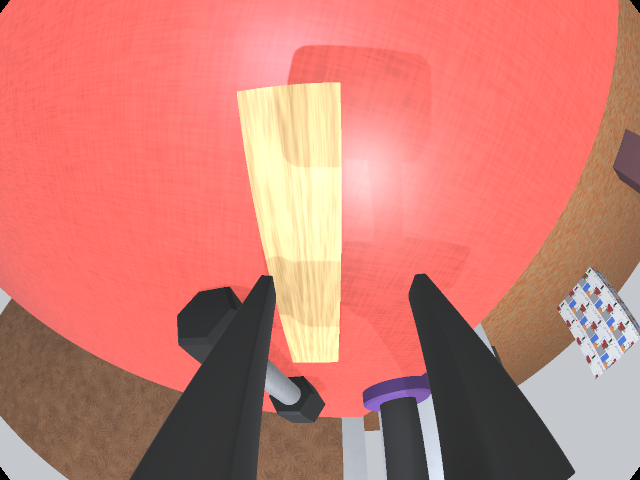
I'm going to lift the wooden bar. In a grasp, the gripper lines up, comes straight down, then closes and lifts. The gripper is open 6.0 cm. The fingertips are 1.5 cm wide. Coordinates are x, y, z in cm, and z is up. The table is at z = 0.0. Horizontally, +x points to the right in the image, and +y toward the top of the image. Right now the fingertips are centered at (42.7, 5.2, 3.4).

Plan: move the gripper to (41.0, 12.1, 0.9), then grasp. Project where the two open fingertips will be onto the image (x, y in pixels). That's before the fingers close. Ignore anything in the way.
(226, 112) and (379, 108)

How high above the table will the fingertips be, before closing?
0.9 cm

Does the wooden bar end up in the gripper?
Yes.
